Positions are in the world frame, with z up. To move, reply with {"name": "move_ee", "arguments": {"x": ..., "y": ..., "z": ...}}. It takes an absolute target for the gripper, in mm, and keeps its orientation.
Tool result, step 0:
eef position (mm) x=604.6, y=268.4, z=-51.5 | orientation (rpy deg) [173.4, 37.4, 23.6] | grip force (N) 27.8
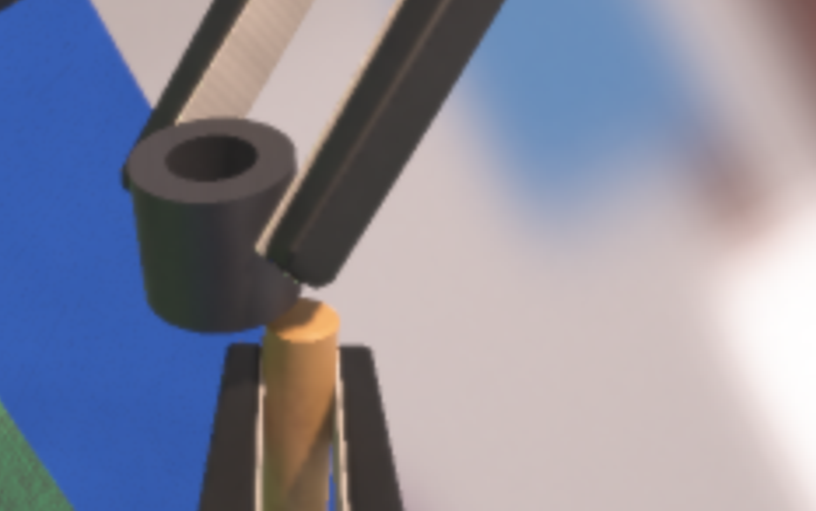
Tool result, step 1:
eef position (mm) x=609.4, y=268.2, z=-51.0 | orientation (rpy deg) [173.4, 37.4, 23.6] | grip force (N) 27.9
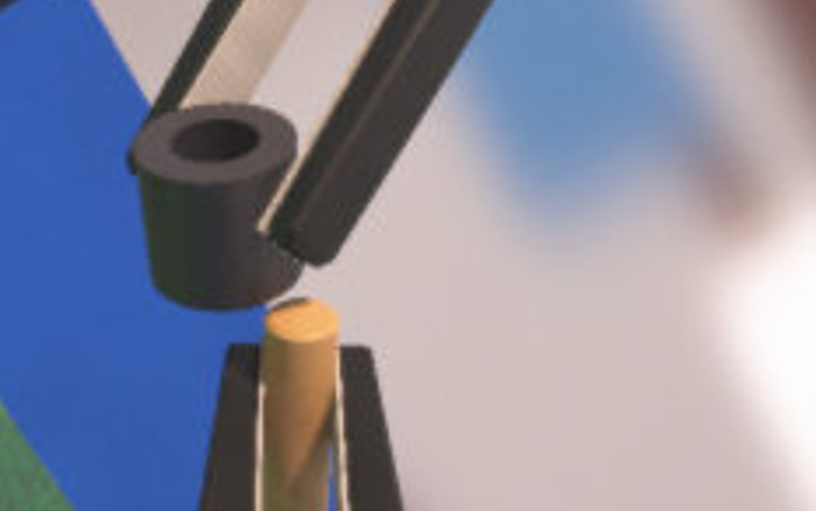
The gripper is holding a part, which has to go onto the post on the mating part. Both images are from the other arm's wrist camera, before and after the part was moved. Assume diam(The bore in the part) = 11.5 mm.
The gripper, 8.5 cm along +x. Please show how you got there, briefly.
Now at x=609.4, y=268.2, z=-51.0
Move by x=85.0, y=0.0, z=0.0
x: 609.4 + 85.0 = 694.4
y: 268.2 + 0.0 = 268.2
z: -51.0 + 0.0 = -51.0
Answer: {"name": "move_ee", "arguments": {"x": 694.4, "y": 268.2, "z": -51.0}}
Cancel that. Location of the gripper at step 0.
x=604.6, y=268.4, z=-51.5
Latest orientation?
[173.4, 37.4, 23.6]
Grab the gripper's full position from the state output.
x=609.4, y=268.2, z=-51.0
